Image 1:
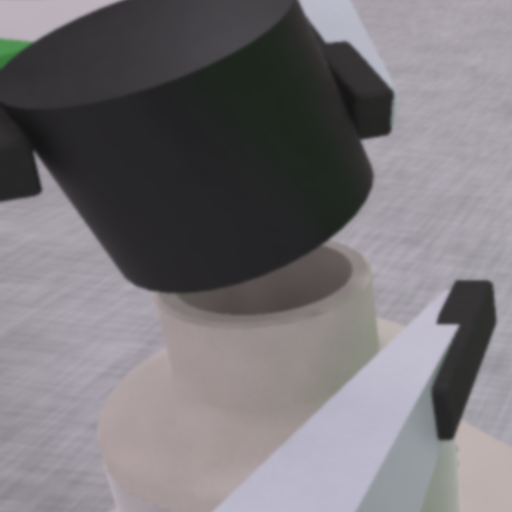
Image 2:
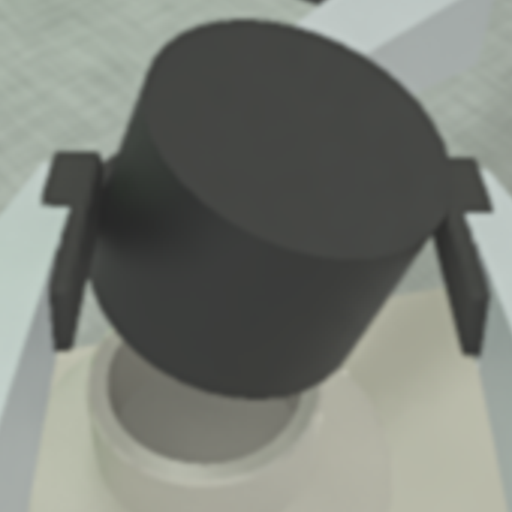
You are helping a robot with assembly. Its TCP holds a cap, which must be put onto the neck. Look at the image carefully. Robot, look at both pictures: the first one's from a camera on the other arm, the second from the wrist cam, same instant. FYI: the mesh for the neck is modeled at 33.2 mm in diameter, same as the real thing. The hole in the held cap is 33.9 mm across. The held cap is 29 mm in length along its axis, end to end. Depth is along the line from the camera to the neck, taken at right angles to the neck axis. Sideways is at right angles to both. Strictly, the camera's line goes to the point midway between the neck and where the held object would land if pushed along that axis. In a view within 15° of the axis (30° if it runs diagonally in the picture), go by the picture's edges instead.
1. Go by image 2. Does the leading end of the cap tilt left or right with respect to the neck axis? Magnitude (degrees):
left, 18°
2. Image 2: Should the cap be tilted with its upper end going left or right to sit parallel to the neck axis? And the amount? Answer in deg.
left, 18°
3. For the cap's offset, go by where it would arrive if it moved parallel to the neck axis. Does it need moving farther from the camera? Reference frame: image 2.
No.
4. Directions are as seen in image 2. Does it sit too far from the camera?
Yes.
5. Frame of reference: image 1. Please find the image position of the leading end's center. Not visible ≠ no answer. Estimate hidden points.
(249, 212)
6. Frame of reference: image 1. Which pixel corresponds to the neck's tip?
(266, 275)
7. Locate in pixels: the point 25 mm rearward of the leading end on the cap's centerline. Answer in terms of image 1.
(163, 59)
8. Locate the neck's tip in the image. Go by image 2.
(204, 380)
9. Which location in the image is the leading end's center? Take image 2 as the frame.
(226, 277)
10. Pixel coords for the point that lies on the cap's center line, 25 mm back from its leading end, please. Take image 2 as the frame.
(292, 149)
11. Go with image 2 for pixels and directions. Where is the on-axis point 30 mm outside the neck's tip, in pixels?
(201, 237)
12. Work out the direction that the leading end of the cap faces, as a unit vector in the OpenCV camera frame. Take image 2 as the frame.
[-0.31, 0.65, 0.69]
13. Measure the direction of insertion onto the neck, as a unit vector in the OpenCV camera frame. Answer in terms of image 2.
[-0.01, 0.69, 0.73]
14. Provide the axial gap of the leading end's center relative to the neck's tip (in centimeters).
1.43 cm
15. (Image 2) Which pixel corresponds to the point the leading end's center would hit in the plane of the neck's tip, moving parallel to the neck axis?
(226, 341)
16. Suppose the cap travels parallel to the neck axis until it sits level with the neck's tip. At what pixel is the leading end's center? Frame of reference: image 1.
(263, 295)
